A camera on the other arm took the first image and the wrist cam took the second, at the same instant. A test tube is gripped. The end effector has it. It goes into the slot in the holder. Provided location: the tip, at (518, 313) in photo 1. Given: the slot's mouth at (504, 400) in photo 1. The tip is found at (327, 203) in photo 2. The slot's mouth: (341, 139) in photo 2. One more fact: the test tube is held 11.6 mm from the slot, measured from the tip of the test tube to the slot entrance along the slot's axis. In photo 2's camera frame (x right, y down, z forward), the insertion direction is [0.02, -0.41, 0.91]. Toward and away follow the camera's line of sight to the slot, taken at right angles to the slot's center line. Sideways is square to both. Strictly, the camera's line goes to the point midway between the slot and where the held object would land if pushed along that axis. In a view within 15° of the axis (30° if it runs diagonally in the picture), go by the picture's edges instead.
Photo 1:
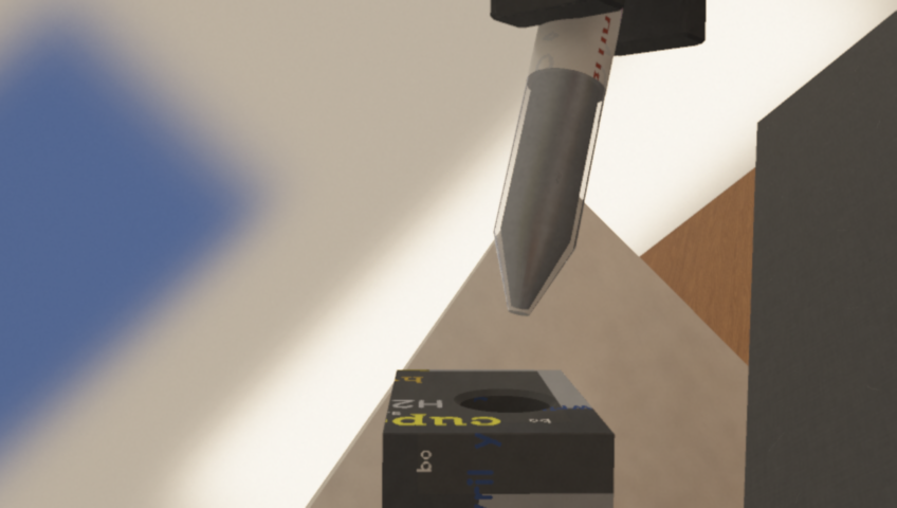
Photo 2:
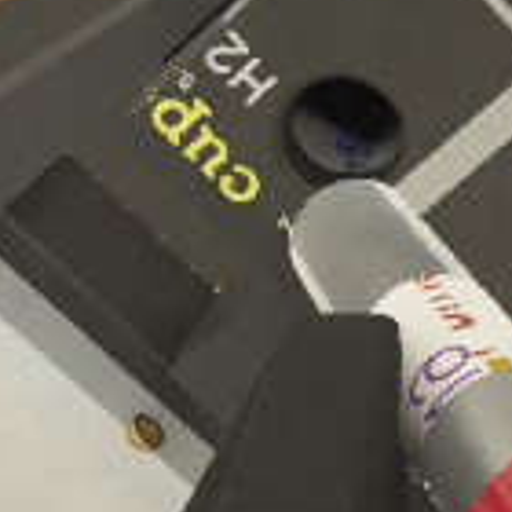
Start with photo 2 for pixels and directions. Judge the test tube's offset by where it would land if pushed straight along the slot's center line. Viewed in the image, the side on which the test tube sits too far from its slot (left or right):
Right

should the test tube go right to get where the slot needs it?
no

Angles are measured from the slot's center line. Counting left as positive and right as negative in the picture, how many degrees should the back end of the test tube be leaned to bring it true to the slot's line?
18.8°

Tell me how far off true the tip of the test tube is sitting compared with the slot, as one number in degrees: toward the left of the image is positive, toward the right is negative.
18.8°

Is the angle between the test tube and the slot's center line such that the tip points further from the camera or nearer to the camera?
further

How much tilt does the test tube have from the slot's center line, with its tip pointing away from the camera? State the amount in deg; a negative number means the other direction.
8.8

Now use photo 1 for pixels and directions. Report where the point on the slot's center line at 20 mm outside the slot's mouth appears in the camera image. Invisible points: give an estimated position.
(506, 247)

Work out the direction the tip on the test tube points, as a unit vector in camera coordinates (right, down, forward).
[-0.22, 0.95, -0.23]

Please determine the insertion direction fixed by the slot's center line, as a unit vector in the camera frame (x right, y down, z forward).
[-0.01, 1.00, 0.05]

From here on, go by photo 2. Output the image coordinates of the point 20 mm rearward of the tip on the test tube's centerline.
(386, 284)

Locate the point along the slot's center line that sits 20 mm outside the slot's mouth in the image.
(313, 215)

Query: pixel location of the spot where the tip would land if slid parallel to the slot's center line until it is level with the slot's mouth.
(342, 160)

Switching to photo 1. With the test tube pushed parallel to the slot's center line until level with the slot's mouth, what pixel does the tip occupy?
(517, 402)

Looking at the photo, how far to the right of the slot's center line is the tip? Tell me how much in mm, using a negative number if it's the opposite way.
1.7

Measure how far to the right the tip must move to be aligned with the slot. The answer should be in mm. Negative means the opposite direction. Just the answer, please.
-1.7

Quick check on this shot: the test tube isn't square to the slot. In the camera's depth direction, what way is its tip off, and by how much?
Toward the camera, 17.6°

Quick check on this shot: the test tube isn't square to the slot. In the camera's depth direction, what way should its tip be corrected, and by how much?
Away from the camera, 17.6°
